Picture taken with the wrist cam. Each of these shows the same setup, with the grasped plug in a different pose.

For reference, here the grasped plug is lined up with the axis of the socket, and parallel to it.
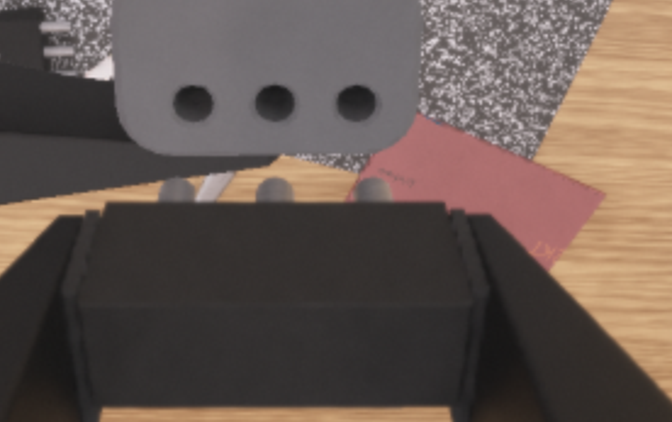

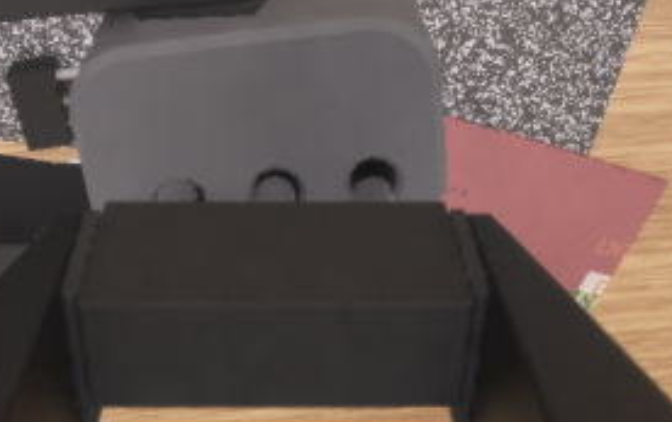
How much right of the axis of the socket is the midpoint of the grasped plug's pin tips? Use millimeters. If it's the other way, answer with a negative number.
-0.2
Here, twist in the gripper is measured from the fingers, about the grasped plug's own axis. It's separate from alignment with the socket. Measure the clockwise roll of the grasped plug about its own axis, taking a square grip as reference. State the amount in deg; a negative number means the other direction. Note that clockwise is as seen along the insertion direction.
0
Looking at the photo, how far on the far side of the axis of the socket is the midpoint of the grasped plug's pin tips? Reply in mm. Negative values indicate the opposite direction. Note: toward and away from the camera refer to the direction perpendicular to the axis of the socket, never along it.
-0.1
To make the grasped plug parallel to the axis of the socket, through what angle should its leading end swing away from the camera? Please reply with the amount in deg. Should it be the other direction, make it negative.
0
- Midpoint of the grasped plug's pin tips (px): [275, 193]

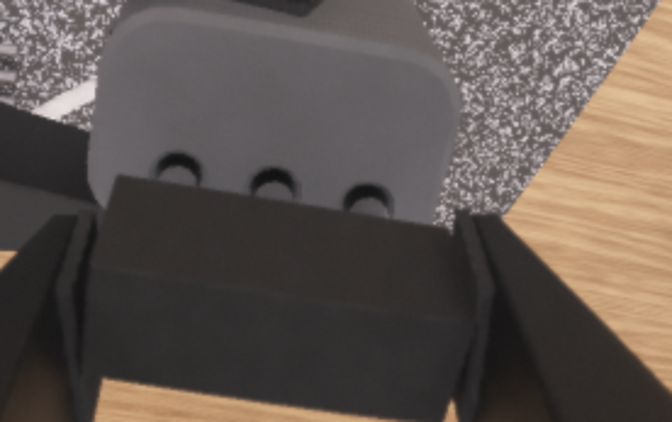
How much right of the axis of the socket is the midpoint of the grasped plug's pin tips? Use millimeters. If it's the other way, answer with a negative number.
0.1
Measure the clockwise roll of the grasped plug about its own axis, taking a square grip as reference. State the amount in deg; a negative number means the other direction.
11
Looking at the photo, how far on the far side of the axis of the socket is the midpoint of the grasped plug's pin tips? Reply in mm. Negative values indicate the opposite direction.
0.0
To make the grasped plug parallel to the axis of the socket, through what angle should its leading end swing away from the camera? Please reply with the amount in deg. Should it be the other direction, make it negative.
1
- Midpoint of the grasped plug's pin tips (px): [273, 199]

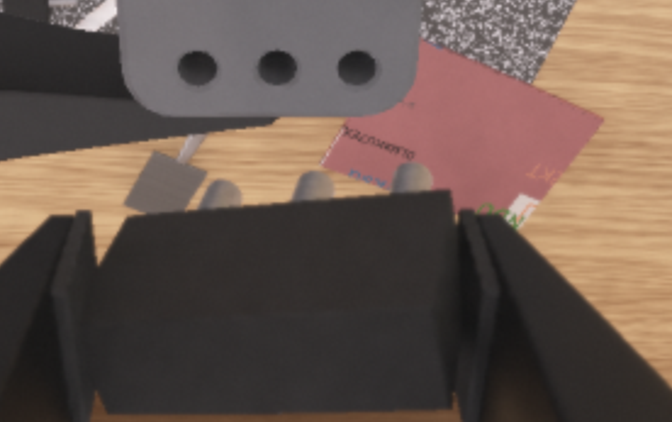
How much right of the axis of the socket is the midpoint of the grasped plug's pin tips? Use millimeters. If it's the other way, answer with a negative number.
4.7
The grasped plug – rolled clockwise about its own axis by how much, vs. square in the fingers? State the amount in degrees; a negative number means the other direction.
-14
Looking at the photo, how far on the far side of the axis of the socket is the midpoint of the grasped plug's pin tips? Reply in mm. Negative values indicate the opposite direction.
-0.8
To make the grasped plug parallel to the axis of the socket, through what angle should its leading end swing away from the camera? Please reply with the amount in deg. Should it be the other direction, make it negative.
-1
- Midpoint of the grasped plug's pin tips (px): [316, 187]

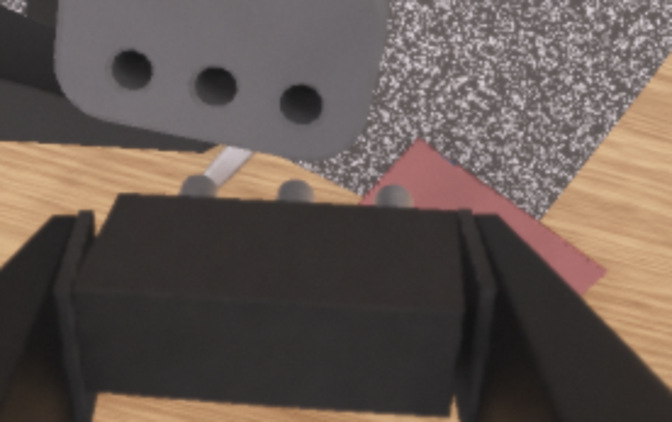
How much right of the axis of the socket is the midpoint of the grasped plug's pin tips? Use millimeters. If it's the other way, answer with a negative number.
14.5
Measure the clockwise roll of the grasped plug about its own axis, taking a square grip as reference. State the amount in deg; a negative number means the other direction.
0
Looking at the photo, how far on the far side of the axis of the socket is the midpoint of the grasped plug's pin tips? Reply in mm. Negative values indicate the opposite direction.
2.2
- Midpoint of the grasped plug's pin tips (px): [295, 196]

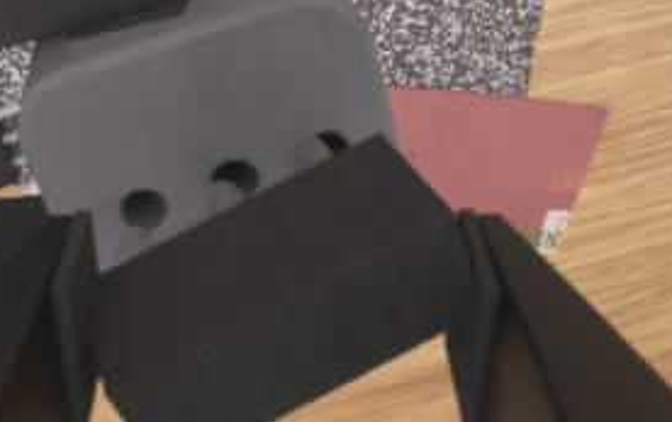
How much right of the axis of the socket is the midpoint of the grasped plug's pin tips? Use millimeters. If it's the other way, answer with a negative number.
-2.0
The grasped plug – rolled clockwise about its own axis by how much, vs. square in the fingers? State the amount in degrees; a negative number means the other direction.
-21
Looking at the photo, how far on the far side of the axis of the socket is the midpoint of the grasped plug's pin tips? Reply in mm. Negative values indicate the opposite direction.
0.2
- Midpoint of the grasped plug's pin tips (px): [221, 198]

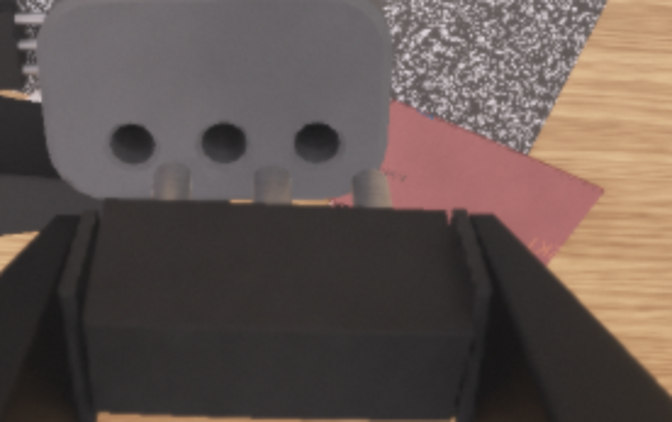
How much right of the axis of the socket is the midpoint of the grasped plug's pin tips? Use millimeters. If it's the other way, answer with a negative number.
6.1
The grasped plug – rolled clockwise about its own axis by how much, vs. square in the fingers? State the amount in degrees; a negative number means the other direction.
3
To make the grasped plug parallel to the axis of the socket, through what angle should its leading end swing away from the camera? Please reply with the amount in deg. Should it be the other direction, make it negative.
6
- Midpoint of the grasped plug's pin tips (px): [271, 180]

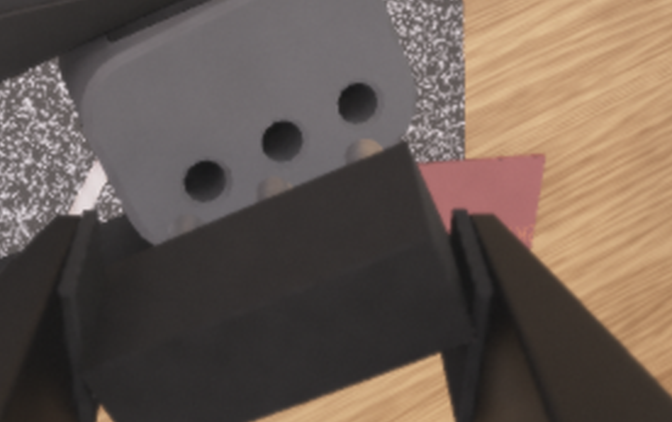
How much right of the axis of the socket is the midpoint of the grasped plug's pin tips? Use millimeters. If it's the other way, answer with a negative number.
-5.7
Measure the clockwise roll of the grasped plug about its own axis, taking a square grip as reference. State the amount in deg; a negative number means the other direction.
-25
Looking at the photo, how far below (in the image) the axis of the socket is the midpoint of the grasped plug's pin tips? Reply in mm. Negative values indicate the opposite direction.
2.2
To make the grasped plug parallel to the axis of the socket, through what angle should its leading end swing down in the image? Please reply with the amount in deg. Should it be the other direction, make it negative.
11
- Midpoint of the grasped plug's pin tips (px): [274, 193]
